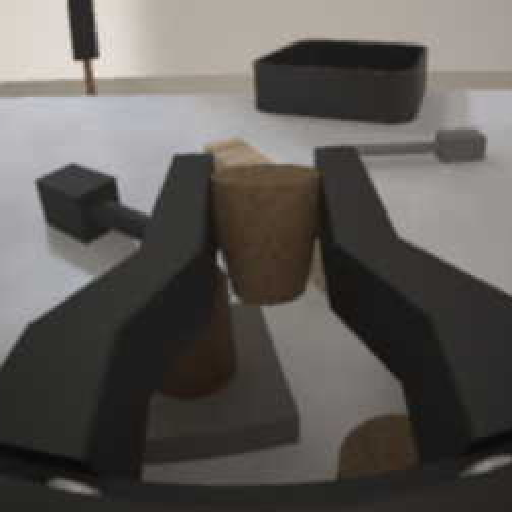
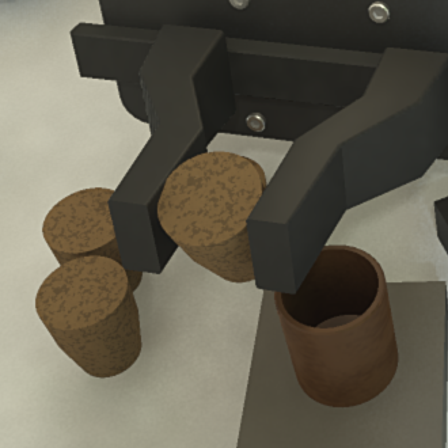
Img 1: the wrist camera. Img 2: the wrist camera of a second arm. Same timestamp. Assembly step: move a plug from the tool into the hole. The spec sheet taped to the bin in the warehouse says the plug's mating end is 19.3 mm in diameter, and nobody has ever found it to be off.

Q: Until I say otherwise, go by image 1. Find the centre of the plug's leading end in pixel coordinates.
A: [268, 288]
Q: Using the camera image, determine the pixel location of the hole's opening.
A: [173, 282]
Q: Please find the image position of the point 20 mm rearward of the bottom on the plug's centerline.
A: [265, 192]
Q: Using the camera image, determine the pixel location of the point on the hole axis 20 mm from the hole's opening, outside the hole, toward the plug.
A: [160, 201]
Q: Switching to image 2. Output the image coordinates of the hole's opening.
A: [329, 287]
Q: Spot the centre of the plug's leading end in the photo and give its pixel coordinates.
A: [244, 250]
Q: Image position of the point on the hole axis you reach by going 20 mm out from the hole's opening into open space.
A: [315, 223]
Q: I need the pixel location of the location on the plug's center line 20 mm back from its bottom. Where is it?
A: [215, 206]
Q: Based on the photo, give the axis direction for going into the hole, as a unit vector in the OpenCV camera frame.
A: [0.05, 0.72, 0.69]
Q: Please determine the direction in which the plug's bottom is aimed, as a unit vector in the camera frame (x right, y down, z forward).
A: [0.12, 0.54, 0.84]
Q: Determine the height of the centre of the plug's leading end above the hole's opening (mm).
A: 1.9 mm
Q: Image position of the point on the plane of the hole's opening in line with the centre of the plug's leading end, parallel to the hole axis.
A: [246, 256]
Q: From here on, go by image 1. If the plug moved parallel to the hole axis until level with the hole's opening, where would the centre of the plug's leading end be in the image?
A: [269, 295]
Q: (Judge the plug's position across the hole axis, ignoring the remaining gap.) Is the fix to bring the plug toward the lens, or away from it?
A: Away from the lens, 7.5 mm.
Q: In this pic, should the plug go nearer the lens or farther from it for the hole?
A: Farther
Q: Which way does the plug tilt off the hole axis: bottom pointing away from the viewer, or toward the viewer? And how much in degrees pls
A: toward, 14 degrees
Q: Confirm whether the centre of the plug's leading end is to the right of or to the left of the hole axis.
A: right
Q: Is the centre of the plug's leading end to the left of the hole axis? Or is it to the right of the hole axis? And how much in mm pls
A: right, 19.1 mm
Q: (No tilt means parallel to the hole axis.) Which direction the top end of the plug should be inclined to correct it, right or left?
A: It should be inclined to the left.
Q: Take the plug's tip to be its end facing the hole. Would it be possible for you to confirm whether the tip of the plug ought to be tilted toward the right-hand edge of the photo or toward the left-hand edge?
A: It ought to be tilted toward the right-hand edge.
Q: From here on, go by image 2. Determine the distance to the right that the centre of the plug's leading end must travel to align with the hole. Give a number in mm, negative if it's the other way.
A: 14.8
